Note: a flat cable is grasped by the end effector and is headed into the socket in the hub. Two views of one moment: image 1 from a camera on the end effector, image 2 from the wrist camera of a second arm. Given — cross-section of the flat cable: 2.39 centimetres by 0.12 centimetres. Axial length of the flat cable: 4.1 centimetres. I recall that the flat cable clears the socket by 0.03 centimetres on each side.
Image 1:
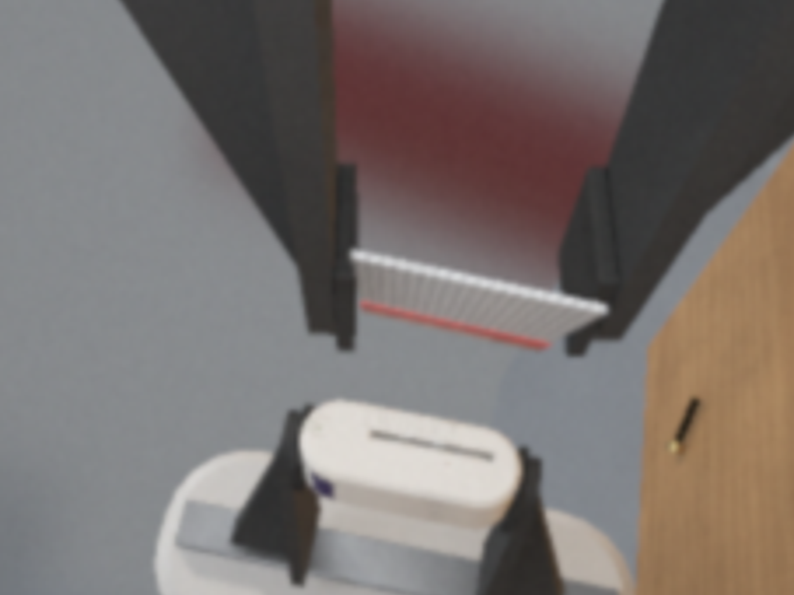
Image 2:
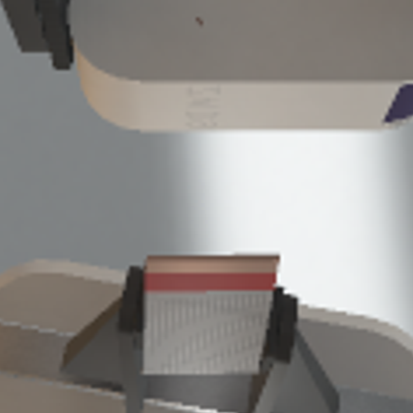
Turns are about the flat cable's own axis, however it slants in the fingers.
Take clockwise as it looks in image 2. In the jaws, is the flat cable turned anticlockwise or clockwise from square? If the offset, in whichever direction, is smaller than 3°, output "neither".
anticlockwise
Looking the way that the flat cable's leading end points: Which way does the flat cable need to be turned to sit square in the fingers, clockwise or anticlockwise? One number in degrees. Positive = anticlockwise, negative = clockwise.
+12
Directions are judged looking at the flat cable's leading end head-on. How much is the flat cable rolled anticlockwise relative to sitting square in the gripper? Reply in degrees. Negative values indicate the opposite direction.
+12
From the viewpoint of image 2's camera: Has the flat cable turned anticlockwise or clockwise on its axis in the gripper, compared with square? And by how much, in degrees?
anticlockwise, 12°
